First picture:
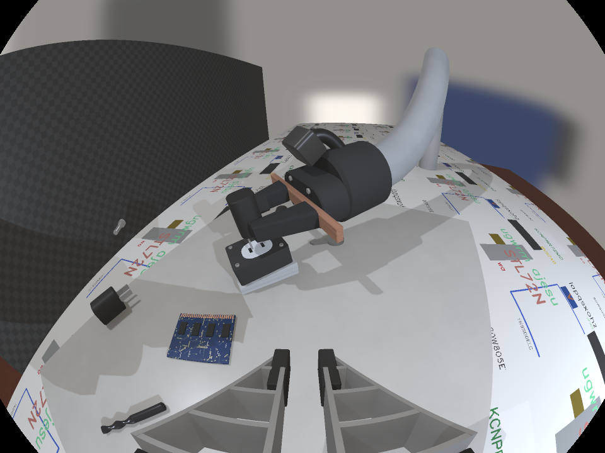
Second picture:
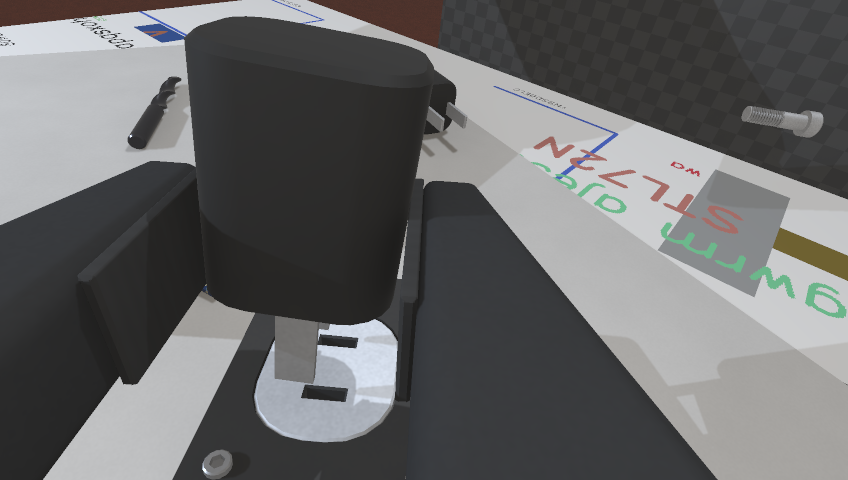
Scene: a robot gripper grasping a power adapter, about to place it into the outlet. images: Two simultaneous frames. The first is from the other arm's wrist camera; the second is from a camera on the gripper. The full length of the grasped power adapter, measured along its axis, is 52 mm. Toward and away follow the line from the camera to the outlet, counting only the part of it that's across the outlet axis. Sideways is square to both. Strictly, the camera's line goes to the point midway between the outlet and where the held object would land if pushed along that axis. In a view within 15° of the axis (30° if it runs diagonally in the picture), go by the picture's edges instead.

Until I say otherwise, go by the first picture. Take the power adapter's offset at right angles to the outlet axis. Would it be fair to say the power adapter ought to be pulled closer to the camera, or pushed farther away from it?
pushed
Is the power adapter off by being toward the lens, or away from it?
Toward the lens, 4 mm.
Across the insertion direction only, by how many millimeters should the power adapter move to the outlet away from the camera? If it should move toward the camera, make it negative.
+4 mm
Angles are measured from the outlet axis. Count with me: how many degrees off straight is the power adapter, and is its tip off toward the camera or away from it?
4 degrees, toward the camera.
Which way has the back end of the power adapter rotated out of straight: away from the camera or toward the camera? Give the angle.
Away from the camera, 4°
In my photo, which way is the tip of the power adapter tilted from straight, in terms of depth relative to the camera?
Toward the camera
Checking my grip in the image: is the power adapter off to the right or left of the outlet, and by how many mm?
Right, 2 mm
